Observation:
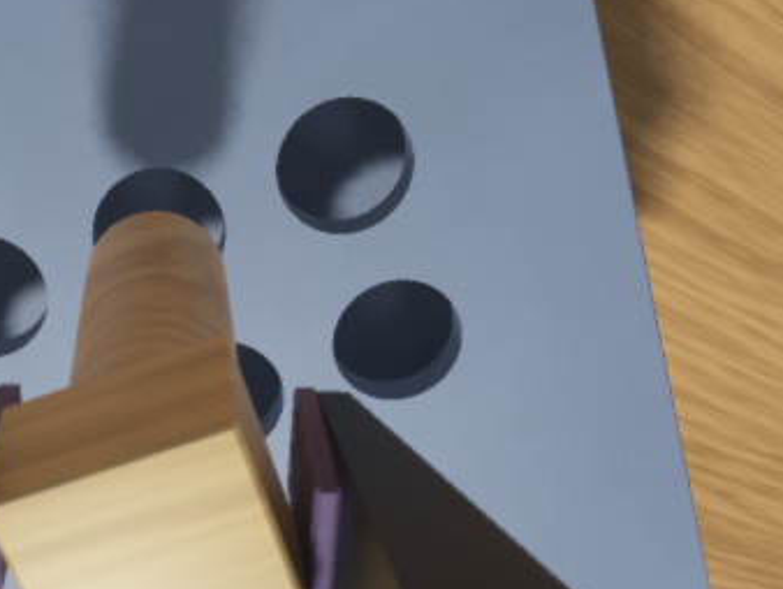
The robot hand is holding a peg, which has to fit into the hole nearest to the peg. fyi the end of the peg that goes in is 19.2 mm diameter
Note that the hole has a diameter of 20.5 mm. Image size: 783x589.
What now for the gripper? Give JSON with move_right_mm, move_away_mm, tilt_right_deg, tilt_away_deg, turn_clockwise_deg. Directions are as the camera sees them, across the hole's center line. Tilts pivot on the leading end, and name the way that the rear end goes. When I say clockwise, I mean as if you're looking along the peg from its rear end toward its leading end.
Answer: {"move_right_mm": 0.3, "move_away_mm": 0.5, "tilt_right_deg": 0, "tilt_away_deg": 0, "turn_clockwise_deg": 0}
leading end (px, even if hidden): (156, 276)
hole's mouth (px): (158, 234)
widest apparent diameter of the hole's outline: 134 px
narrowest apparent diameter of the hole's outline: 129 px
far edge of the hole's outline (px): (157, 298)
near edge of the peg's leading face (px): (157, 218)
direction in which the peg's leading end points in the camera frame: [0.02, -0.47, 0.88]
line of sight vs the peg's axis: 19.0°
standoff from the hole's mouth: 20.8 mm
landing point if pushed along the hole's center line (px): (157, 231)
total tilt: 0.2°
